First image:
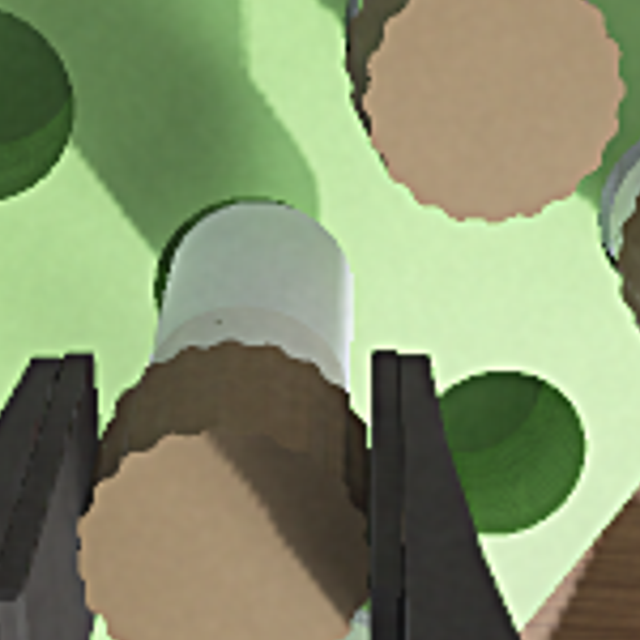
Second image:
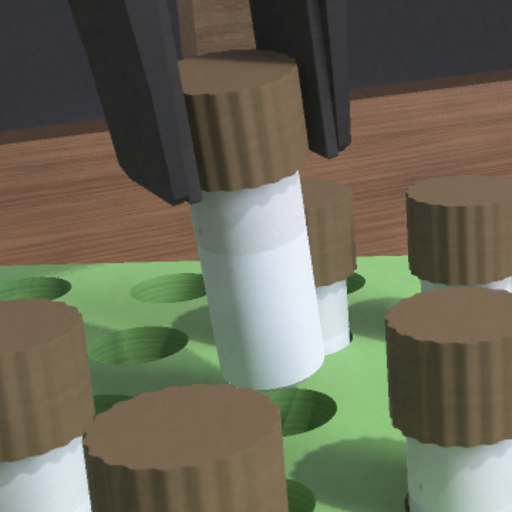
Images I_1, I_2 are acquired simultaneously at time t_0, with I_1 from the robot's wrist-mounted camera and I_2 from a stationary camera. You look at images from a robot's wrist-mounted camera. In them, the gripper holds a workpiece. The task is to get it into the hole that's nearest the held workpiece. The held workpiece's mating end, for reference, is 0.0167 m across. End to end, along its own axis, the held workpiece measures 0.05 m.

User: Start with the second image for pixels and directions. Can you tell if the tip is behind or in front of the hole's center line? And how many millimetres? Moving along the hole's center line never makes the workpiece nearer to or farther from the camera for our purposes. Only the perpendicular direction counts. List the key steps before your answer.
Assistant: The second image: tip at (273, 367), hole at (281, 411)
The first image: tip at (261, 284), hole at (249, 289)
Let g be the gap along the axis, d the offset away from the second image's camera, and s the offset to the right in the second image
s ≈ -0.6 mm
In the second image it looks 7.4 mm out along the axis: 0.9 g + 0.43 d = 7.4
In the first image it looks -0.3 mm out along the axis: 0.31 g - 0.77 d + 0.56 s = -0.3
Solving: g = 6.9 mm, d = 2.7 mm
Final answer: behind, 2.7 mm

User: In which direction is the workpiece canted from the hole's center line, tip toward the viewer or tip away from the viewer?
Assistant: away

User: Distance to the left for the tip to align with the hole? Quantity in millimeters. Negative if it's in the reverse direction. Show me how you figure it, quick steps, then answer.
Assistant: Tip at (273, 367), hole at (281, 411)
Gap along the axis ≈ 6.8 mm
Pushed straight in, it lands at (277, 405)
Its miss has a component of 3.5 px to the left
Scale that way ≈ 6.27 px/mm
Offset = 3.5 / 6.27 = 0.6 mm
Final answer: -0.6

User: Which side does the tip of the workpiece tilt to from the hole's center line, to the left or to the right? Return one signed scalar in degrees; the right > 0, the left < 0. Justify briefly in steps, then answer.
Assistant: Tip at (273, 367)
50 mm back along its center line: (225, 74)
If it were straight, that would be at (249, 62)
The difference has a component of 24.5 px to the left
At about 6.97 px/mm, that's 24.5 / 6.97 = 3.5 mm
Its rear end leans asin(3.5 / 50) = 4° that way, so its tip points to the right
Final answer: 4

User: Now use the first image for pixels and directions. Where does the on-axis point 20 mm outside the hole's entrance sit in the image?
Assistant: (264, 361)

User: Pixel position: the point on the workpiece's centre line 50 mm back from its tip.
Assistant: (225, 558)

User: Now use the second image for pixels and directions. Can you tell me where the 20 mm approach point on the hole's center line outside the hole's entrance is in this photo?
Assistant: (271, 297)

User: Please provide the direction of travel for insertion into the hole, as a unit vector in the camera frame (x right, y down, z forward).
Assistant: [0.00, 0.95, 0.31]

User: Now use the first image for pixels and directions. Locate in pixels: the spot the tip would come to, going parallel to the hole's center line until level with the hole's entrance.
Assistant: (256, 262)

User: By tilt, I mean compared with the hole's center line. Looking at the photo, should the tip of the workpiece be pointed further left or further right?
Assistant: It should be pointed further left.

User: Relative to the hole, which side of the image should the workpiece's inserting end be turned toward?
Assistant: Left
